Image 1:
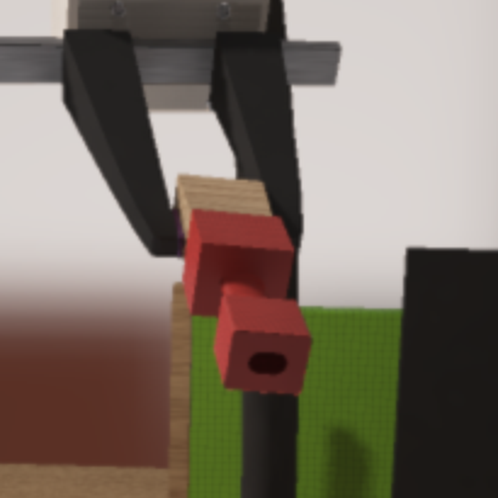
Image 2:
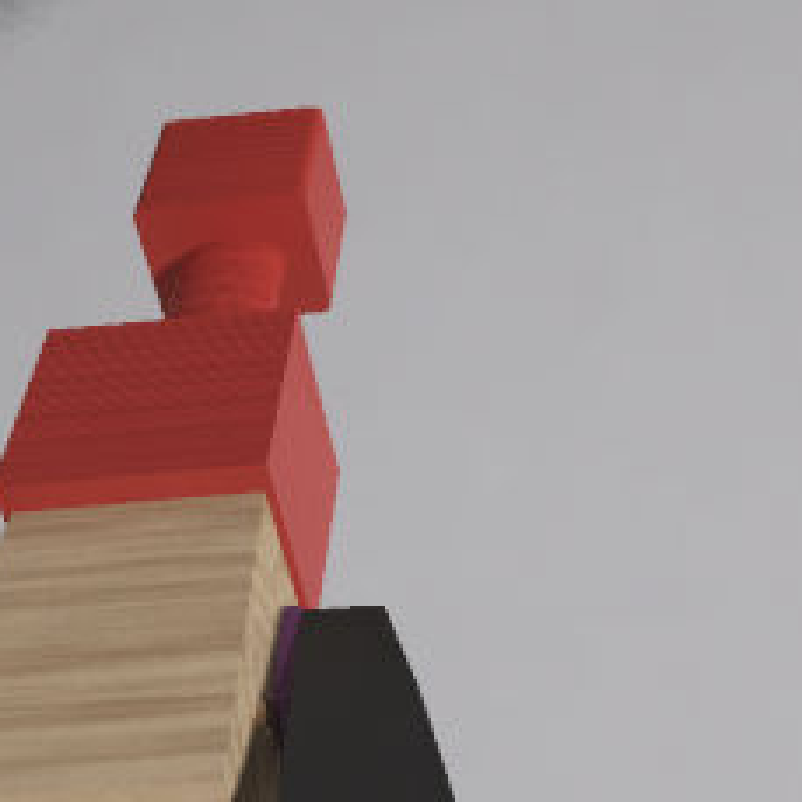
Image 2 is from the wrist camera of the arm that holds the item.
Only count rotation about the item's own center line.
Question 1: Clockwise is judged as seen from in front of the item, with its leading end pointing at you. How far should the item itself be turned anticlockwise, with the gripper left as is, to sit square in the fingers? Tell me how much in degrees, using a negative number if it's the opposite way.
5

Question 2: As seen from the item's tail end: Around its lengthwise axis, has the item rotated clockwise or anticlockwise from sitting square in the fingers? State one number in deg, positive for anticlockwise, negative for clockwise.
5

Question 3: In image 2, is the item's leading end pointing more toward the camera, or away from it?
Away

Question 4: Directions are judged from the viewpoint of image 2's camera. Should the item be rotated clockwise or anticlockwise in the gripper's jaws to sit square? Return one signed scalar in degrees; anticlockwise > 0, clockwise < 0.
-5

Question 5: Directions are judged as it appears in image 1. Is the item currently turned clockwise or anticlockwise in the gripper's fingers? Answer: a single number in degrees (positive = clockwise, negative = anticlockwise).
5
